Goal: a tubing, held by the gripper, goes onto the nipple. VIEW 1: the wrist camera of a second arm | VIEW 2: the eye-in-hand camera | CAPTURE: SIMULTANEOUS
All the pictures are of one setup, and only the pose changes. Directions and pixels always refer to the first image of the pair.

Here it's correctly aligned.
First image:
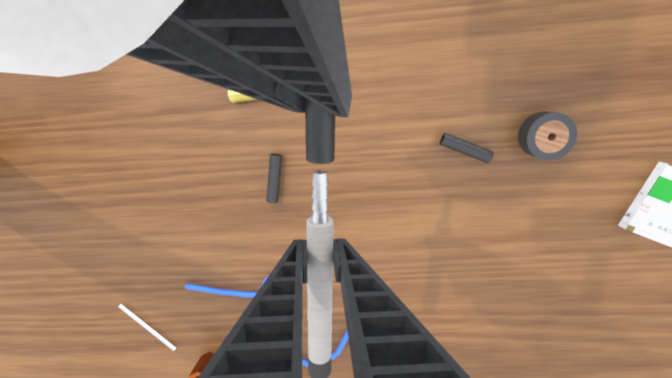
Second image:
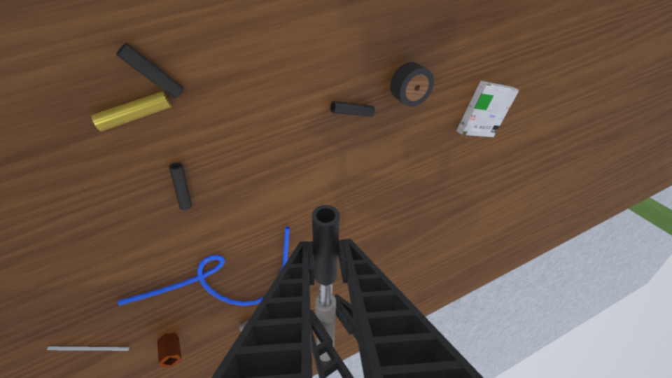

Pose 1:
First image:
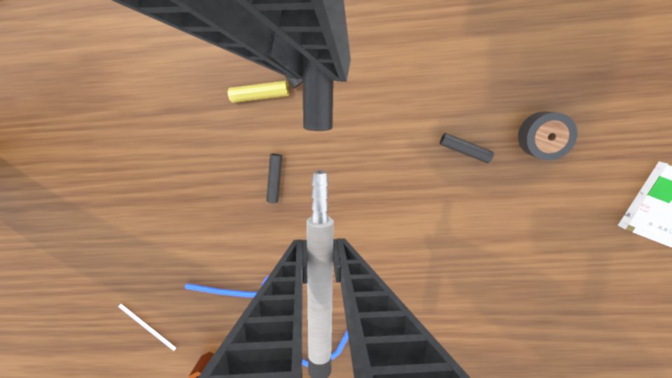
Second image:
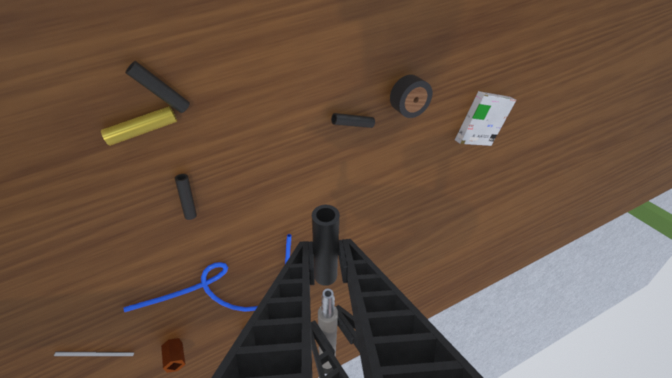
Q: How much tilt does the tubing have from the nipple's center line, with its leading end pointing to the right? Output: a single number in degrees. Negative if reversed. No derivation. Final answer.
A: 0
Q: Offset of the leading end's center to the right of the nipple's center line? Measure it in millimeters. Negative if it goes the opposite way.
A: -1.0

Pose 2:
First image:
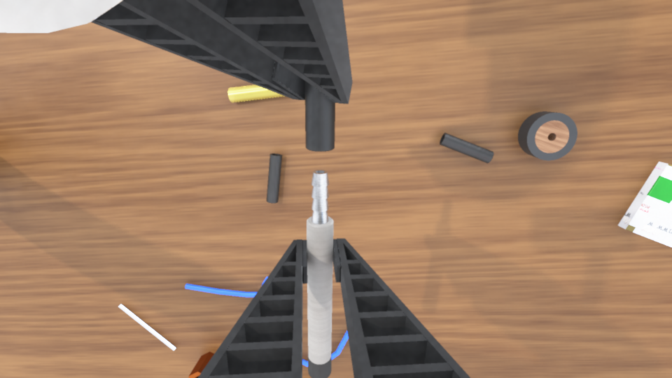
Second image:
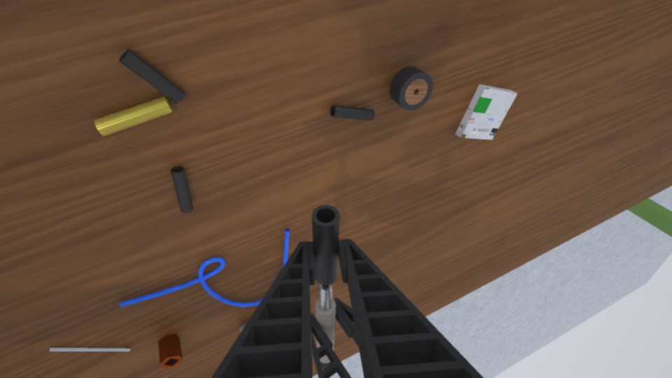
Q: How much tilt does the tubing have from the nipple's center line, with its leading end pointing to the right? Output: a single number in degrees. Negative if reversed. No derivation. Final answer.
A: 0
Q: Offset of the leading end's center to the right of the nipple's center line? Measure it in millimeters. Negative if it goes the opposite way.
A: -0.1

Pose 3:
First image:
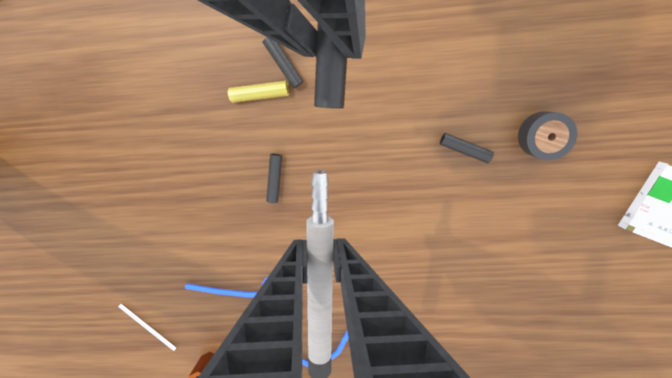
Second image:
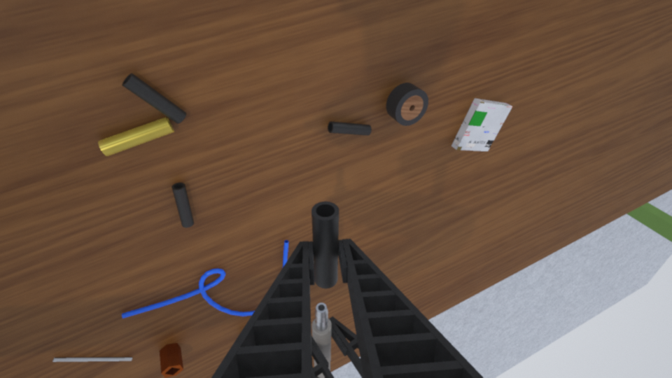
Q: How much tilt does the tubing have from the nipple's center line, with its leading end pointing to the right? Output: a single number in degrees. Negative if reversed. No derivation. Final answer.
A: -3
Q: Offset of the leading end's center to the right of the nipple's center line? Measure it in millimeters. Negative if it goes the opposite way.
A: +3.4

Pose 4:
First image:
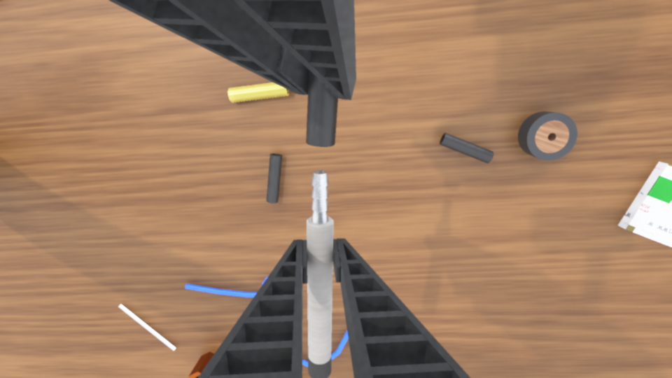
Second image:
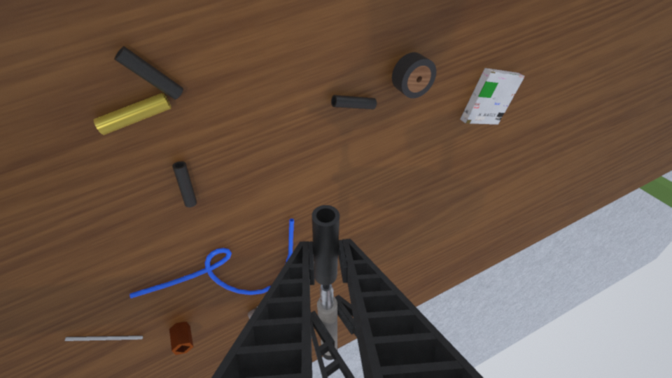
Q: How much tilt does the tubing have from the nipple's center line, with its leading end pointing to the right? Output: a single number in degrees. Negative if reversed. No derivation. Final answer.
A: -3
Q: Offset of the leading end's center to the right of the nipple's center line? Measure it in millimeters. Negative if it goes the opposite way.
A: +0.1
